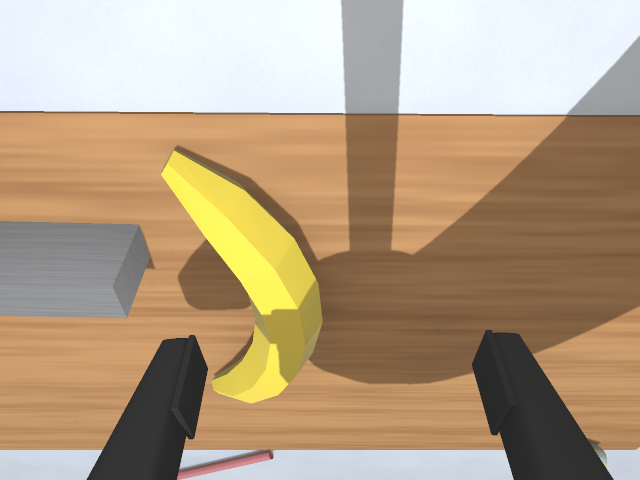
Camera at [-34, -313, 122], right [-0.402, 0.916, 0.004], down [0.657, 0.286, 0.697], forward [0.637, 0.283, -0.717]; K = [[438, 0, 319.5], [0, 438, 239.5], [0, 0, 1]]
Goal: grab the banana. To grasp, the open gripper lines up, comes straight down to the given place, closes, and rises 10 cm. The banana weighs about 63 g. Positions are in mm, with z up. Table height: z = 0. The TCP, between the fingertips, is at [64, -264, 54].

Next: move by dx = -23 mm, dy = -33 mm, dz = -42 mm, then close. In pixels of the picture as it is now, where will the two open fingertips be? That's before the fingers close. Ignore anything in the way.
[137, 168] and [399, 162]

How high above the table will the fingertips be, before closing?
12 mm

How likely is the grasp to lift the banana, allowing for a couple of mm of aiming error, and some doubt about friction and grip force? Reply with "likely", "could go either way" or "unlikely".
unlikely

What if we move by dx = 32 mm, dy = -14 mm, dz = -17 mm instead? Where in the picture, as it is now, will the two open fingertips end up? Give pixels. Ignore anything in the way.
[151, 346] and [375, 342]

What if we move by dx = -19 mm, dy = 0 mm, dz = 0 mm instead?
[219, 314] and [525, 309]

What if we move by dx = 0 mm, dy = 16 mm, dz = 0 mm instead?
[254, 363] and [521, 358]

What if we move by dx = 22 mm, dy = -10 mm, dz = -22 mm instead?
[169, 321] and [396, 317]
